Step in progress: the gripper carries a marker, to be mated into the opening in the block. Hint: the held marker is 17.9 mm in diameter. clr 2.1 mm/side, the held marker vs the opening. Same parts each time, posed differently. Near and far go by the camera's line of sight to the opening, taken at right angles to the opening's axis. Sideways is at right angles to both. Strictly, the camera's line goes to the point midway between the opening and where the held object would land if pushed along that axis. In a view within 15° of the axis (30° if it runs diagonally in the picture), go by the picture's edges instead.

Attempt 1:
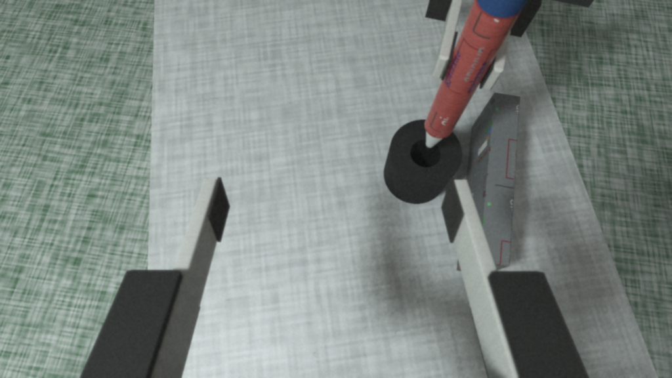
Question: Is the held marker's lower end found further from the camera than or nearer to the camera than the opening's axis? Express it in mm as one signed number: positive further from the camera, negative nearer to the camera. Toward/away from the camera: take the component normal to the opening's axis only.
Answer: 0.0
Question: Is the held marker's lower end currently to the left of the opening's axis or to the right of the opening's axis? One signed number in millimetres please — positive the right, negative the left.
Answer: 0.0
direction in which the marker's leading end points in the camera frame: [0.02, 0.33, 0.94]

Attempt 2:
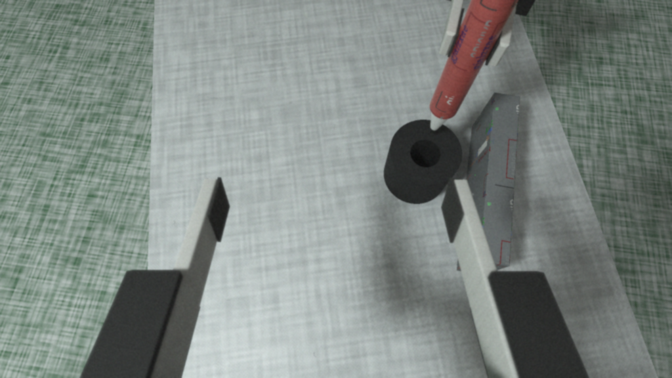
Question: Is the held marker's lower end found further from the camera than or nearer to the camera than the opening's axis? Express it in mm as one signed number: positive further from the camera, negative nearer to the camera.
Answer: +13.1
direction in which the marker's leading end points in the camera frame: [0.02, 0.33, 0.94]

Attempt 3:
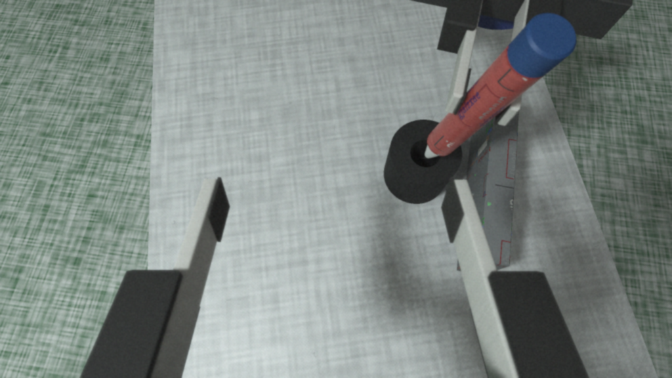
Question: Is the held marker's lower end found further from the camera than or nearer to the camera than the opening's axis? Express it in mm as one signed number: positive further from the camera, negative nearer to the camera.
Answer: -4.7
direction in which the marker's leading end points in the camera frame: [-0.07, 0.21, 0.98]

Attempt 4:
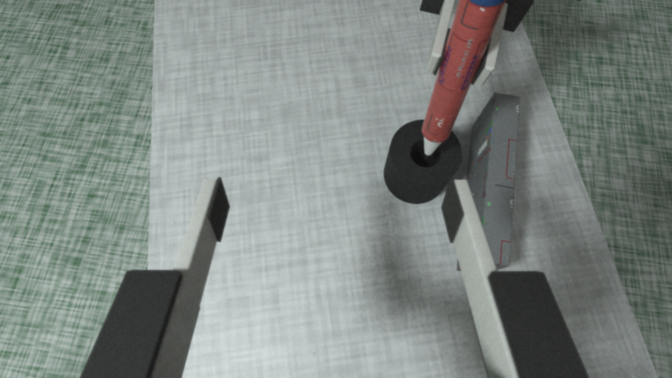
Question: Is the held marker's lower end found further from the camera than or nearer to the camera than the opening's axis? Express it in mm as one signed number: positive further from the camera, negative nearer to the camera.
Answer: -4.5
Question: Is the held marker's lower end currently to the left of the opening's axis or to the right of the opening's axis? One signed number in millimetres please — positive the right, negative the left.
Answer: +2.0
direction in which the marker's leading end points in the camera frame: [0.04, 0.43, 0.90]

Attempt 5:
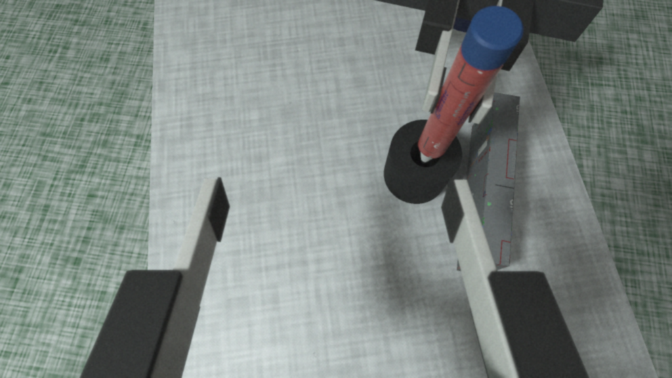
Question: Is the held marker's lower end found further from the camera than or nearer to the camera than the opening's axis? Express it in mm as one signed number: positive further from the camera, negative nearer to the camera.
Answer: -7.8
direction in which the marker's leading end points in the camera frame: [0.05, 0.25, 0.97]

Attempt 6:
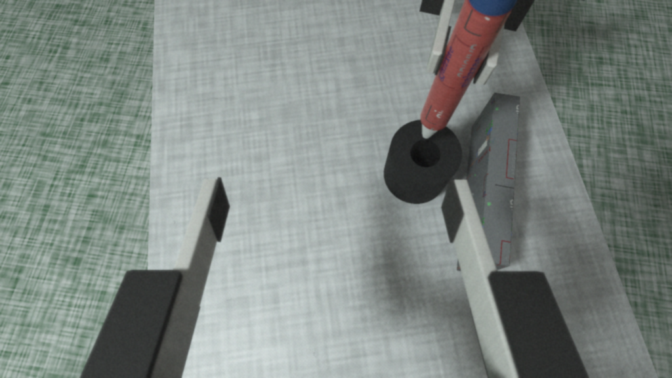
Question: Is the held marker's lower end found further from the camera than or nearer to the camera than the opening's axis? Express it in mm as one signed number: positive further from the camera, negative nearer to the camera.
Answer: +5.0
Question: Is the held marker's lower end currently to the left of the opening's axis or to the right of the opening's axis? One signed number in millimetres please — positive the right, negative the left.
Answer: -5.0
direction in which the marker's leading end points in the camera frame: [0.03, 0.28, 0.96]

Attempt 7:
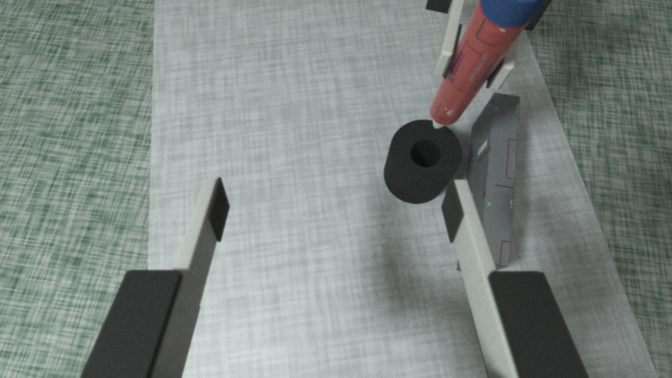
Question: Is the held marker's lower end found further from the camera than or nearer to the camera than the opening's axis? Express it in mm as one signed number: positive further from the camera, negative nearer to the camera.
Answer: +6.0
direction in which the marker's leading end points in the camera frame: [0.08, 0.15, 0.99]

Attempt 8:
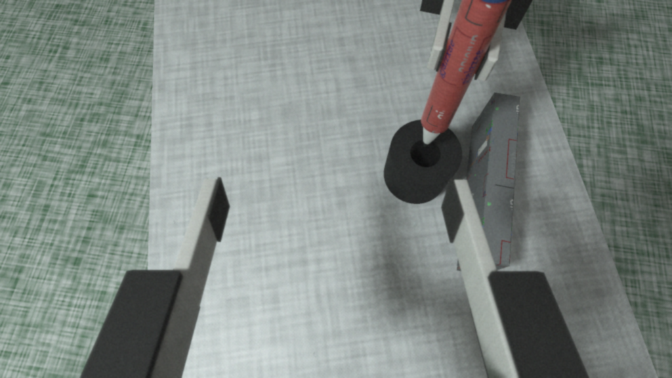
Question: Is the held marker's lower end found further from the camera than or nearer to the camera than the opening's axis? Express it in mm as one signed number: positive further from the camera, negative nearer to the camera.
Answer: +0.5
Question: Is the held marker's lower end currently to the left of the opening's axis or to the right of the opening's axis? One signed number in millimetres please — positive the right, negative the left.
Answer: -2.5
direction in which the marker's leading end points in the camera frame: [0.03, 0.35, 0.94]
